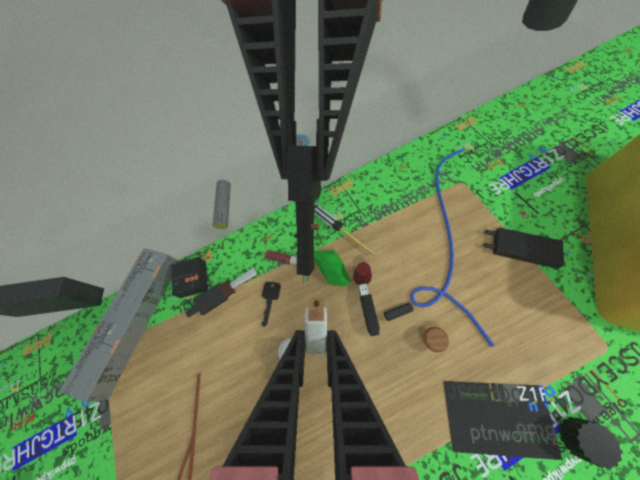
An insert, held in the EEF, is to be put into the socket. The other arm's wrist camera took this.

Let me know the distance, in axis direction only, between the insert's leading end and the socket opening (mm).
7.7 mm
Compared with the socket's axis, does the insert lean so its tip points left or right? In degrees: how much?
0.0°
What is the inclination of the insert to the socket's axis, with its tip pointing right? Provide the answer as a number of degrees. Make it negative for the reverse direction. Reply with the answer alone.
0.0
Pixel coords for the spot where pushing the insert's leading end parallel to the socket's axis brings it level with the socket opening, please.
[305, 294]
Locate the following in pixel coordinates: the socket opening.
[316, 303]
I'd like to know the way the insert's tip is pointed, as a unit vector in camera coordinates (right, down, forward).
[-0.01, 0.94, 0.33]
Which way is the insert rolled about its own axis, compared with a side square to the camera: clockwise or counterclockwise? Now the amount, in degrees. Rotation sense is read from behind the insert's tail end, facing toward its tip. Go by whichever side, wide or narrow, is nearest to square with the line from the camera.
Unclear from this view: somewhere between 44.0° clockwise and 8.0° clockwise. A closer look or another angle would help.
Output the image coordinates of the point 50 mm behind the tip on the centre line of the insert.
[305, 177]
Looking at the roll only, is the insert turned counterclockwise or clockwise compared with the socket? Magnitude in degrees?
Hard to tell from this view: probably between 35.0° clockwise and 1.0° counterclockwise. A closer look or another angle would help.
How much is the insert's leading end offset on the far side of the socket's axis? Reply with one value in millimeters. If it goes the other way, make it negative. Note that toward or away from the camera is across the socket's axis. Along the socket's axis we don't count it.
+7.8
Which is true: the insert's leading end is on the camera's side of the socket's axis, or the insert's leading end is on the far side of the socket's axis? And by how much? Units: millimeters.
far side, 7.8 mm
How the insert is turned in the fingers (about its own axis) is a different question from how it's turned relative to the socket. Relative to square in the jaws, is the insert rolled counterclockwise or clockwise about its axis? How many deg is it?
Unclear from this view: somewhere between 9.0° clockwise and 27.0° counterclockwise. I'd look again from closer, or from another side.
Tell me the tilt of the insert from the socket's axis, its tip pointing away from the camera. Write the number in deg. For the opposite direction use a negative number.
0.0
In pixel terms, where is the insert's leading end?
[305, 281]
